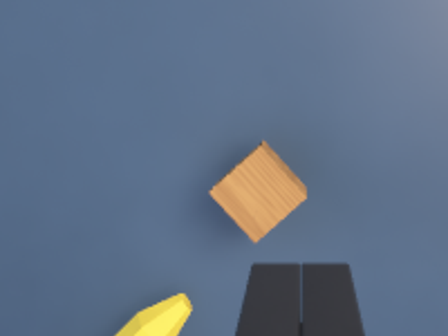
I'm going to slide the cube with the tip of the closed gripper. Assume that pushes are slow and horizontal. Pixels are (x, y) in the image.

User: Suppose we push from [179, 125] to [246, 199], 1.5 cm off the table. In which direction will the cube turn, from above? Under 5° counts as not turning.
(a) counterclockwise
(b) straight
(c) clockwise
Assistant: a
